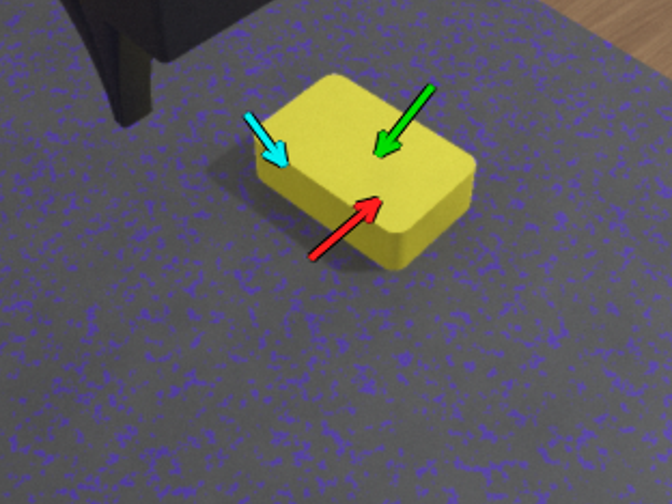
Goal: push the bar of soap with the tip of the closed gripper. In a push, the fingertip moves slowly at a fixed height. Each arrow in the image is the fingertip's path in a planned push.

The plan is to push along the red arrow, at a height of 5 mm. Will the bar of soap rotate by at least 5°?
Yes
